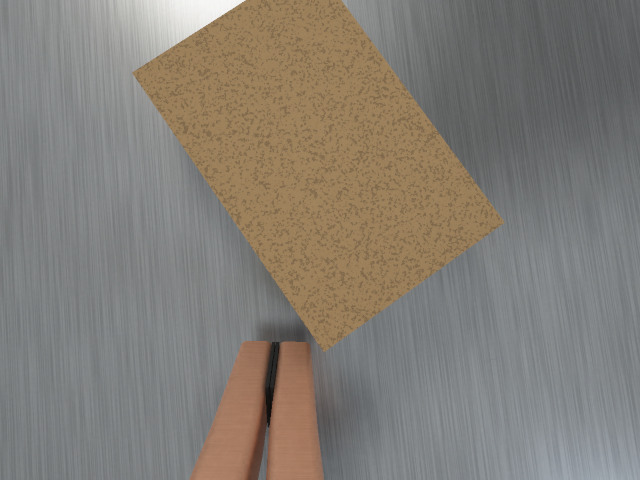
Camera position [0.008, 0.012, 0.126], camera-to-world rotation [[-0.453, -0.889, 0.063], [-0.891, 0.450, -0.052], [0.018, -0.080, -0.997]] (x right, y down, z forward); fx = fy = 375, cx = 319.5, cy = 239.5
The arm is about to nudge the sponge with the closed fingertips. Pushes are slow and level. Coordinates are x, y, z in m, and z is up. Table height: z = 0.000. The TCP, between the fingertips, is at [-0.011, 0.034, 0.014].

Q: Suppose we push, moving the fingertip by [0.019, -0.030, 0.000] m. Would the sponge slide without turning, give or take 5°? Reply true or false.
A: false

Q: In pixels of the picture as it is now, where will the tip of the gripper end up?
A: [339, 255]

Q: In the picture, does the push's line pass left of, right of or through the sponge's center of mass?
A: Right of it
